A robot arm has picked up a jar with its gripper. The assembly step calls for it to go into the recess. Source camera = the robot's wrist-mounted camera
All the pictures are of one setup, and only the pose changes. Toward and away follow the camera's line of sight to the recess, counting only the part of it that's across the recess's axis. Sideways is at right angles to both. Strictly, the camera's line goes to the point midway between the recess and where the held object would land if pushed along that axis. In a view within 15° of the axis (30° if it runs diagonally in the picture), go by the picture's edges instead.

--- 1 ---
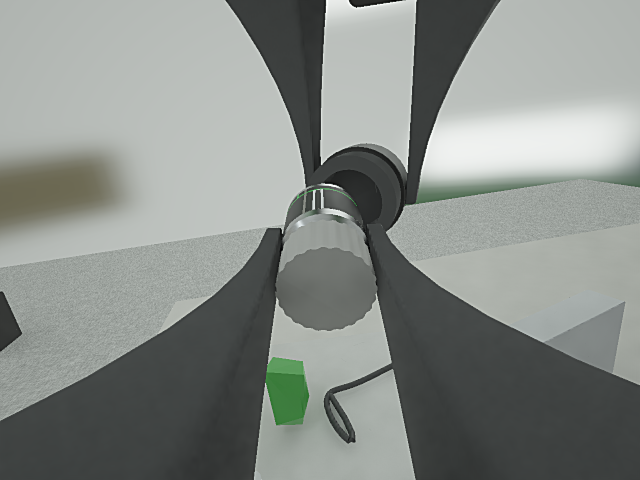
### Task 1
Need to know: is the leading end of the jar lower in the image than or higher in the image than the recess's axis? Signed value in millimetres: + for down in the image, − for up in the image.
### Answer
0

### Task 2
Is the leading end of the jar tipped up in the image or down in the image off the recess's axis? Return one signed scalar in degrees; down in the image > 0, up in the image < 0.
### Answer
-6.1

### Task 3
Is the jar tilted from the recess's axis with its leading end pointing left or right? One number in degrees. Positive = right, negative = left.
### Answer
-19.7

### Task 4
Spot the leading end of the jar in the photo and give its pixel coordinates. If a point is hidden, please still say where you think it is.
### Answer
(323, 216)

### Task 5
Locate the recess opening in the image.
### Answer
(349, 203)

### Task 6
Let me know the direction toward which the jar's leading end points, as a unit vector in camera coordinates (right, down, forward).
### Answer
[-0.01, -0.46, 0.89]

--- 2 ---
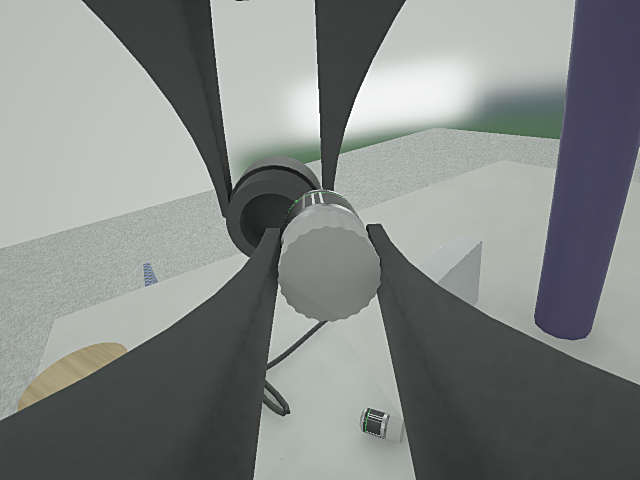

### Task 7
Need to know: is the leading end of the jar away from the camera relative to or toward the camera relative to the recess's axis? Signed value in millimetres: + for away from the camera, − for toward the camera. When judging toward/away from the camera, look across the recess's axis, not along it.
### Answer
-9

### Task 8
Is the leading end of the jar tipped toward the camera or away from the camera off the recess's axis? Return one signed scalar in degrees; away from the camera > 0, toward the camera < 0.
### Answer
9.2

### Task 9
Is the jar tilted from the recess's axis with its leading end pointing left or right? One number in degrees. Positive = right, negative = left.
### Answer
-0.7

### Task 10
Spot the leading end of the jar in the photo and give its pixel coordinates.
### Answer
(320, 223)

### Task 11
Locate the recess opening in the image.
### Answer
(272, 224)

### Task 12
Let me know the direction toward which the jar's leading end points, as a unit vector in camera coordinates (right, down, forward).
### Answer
[-0.04, -0.31, 0.95]

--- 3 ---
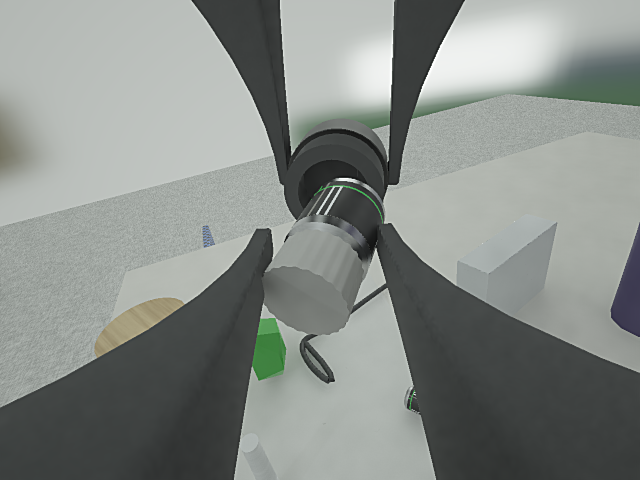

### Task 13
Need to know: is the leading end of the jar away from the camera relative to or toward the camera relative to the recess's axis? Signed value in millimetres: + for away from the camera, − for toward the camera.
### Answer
-1

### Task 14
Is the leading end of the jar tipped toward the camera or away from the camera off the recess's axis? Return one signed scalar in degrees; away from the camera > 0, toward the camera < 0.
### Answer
-7.8

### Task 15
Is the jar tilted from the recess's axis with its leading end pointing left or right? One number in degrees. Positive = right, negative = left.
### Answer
9.5

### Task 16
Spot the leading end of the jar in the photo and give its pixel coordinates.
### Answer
(350, 207)

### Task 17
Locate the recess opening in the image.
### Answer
(333, 194)

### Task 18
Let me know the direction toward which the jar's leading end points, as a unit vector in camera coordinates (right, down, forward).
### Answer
[0.33, -0.59, 0.74]

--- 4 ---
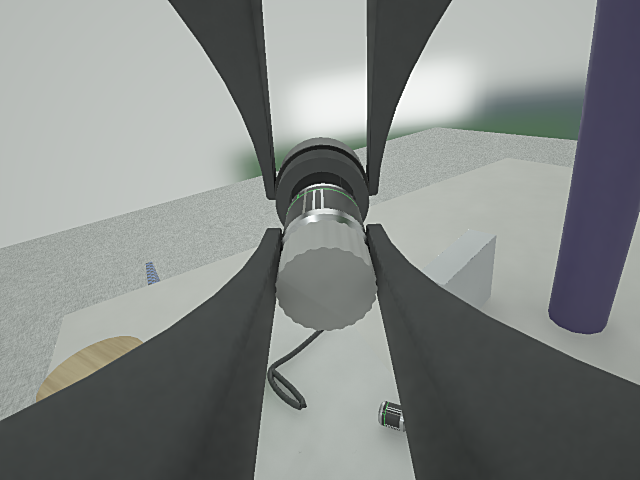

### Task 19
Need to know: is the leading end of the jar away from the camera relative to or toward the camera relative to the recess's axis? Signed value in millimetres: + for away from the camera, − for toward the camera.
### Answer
-2

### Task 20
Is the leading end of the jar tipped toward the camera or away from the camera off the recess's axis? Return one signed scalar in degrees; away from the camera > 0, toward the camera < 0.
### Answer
0.0

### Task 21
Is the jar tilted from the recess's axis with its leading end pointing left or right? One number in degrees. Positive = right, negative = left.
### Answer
0.0

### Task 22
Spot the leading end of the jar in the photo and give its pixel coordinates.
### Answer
(323, 216)

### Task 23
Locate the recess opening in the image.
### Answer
(322, 204)

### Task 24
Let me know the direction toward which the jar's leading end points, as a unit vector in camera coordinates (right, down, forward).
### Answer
[-0.01, -0.46, 0.89]

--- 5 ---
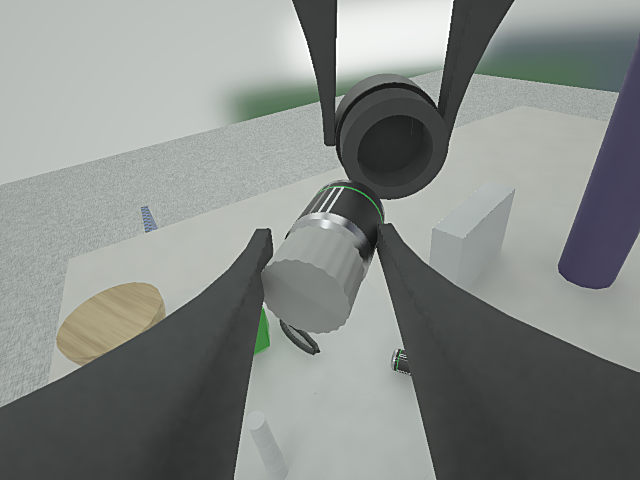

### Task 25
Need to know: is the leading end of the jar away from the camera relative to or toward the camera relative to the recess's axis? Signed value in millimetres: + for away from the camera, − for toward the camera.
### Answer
7

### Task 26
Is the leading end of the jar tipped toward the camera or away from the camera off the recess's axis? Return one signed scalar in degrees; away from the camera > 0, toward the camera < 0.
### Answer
7.6

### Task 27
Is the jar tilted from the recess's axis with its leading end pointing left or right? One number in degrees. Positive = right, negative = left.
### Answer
17.9

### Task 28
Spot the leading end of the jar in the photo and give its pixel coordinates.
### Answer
(349, 210)

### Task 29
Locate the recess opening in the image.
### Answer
(394, 153)

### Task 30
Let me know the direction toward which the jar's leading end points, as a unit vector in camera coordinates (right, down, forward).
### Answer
[0.32, -0.54, 0.77]

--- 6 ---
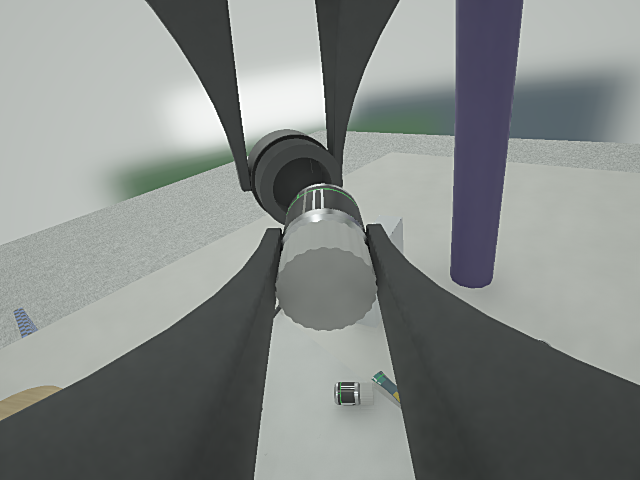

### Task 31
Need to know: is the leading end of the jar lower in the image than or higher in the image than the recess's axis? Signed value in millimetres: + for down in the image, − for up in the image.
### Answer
0

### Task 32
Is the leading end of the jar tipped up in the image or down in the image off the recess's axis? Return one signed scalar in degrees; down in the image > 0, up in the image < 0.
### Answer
-1.0

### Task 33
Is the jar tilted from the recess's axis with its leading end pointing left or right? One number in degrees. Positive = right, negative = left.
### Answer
18.2

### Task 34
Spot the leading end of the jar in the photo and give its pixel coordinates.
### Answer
(323, 216)

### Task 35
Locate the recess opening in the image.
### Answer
(303, 188)

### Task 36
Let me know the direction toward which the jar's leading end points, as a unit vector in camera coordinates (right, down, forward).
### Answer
[-0.01, -0.46, 0.89]

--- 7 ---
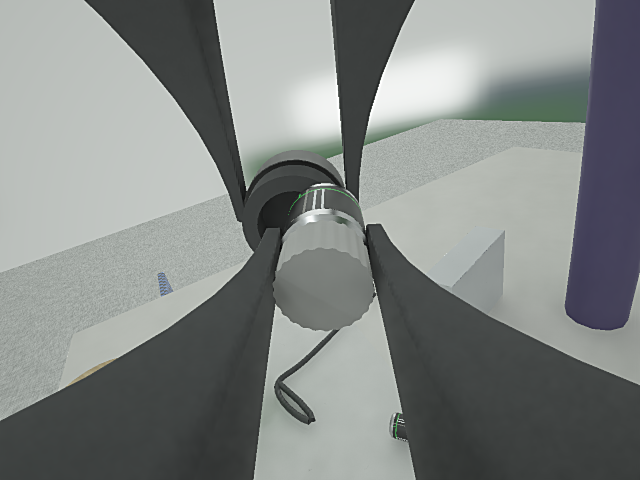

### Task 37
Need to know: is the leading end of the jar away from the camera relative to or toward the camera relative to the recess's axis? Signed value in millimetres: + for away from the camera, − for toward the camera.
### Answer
-4

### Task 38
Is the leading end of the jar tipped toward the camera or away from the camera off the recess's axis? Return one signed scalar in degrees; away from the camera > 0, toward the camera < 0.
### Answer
-0.4

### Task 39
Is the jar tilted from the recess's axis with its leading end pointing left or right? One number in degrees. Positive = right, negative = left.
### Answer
1.8

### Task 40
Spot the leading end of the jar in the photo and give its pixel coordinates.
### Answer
(325, 215)

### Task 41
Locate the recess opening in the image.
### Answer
(294, 226)

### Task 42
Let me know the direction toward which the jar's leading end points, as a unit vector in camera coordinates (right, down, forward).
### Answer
[0.02, -0.46, 0.89]

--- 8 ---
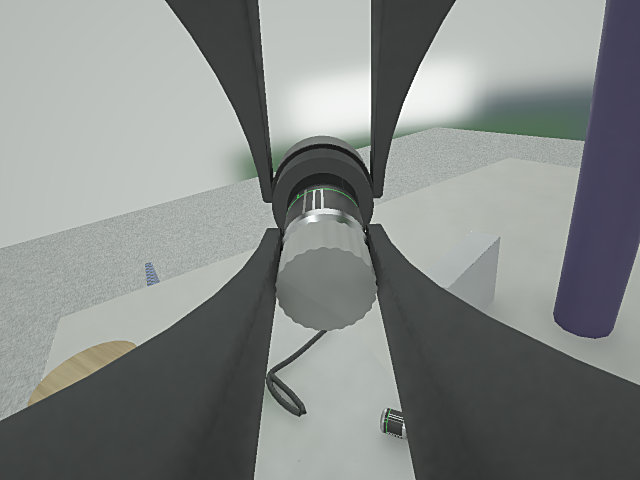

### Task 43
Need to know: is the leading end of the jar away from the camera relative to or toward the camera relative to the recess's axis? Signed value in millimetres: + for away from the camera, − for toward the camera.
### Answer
0

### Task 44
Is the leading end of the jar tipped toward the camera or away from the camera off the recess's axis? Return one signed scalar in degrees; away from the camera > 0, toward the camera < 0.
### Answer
0.0

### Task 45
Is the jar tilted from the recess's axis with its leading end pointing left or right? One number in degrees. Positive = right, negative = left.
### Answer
0.0

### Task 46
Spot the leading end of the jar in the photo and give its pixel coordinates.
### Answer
(323, 216)

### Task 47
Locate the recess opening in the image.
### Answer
(323, 208)

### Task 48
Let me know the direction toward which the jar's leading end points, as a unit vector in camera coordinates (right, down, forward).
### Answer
[-0.01, -0.46, 0.89]
